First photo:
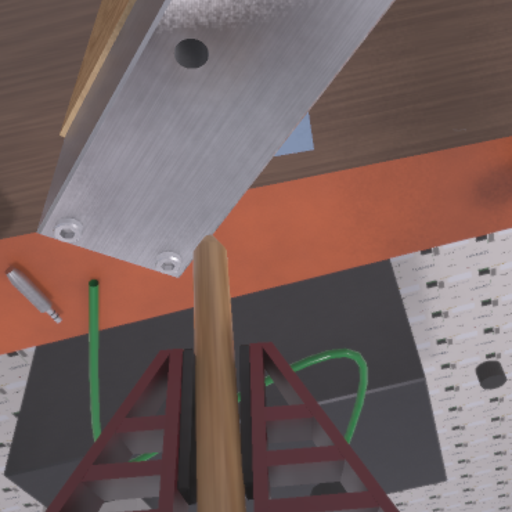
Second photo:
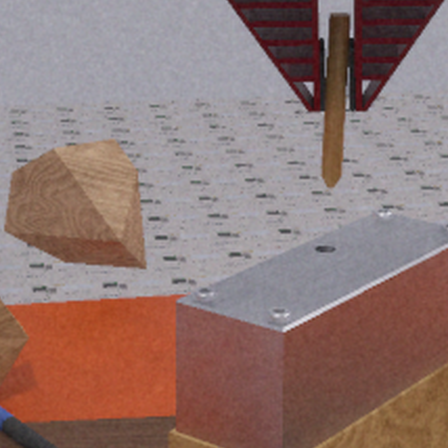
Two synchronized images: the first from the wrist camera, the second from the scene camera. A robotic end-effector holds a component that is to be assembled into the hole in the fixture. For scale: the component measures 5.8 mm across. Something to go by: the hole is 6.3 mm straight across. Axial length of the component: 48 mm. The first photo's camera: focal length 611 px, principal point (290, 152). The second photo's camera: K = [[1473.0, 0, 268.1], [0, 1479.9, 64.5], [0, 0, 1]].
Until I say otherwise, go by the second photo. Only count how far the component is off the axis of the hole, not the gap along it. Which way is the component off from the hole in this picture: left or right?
right
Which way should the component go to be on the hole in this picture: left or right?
left
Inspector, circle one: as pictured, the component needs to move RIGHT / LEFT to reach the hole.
Left
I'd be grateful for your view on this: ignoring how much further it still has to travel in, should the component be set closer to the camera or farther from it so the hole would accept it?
farther
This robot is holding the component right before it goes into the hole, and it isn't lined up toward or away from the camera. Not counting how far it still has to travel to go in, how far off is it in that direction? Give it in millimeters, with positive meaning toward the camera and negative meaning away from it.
+22.4 mm
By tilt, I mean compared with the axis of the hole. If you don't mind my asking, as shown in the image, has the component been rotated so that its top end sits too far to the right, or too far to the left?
Its top end sits 1.9° too far to the right.
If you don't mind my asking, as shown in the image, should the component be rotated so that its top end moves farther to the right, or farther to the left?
Its top end should move 1.9° farther to the left.
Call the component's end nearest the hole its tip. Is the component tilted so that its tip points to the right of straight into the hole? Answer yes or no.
no
